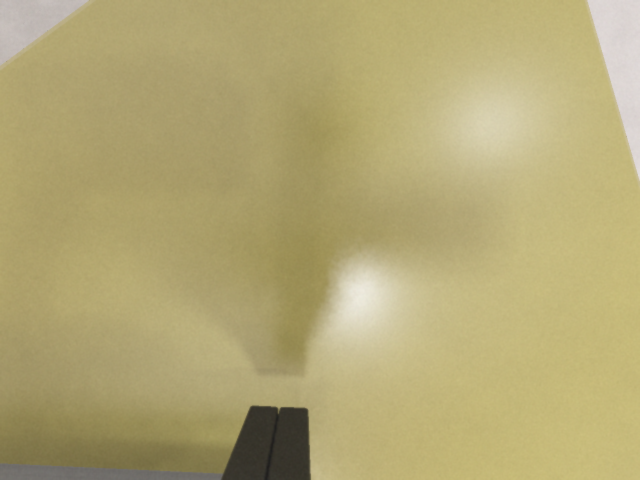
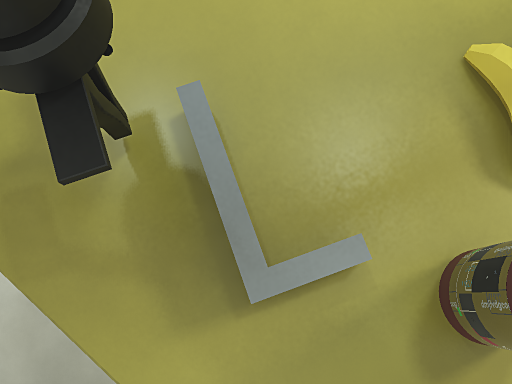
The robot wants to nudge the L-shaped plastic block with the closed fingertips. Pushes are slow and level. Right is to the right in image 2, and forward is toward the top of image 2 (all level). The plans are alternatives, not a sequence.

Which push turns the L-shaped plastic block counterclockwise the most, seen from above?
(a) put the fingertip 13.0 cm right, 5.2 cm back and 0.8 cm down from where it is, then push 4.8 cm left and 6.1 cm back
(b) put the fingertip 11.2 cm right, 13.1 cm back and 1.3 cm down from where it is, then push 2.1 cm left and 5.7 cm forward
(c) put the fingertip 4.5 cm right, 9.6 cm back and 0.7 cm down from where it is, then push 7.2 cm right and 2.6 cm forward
(c)

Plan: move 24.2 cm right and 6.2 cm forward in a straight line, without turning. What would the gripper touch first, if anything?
The L-shaped plastic block

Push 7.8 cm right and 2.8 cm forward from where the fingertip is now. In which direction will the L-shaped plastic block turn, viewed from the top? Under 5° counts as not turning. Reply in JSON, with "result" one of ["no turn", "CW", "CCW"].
{"result": "CW"}
